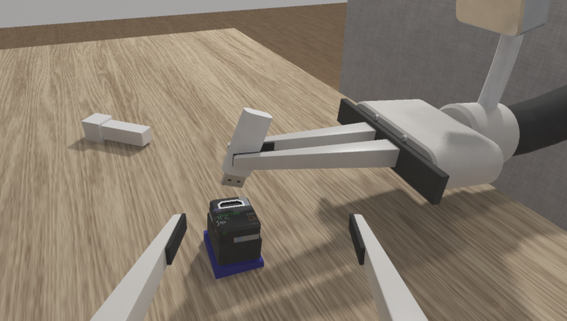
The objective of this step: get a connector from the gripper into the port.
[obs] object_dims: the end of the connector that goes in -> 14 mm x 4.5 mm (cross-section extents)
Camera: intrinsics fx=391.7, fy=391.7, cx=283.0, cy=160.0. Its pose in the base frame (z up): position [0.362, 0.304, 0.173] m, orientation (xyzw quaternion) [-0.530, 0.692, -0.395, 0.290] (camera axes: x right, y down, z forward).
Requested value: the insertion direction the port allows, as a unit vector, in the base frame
[-0.01, 0.10, -1.00]
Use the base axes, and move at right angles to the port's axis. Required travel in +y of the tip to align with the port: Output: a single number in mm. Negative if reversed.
0
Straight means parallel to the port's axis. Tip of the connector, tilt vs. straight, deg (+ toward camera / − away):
5°
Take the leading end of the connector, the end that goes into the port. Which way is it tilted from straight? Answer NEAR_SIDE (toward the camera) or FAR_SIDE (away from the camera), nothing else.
NEAR_SIDE
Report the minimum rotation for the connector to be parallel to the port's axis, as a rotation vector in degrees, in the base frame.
[-17, -2, 0]
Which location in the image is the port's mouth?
x=230, y=203
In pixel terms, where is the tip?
x=231, y=184
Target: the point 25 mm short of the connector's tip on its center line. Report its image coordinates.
x=244, y=150
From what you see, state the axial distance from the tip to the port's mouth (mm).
14
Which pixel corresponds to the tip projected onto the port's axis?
x=231, y=186
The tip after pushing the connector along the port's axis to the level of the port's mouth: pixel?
x=230, y=202
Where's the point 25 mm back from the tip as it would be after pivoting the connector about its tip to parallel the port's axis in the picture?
x=232, y=149
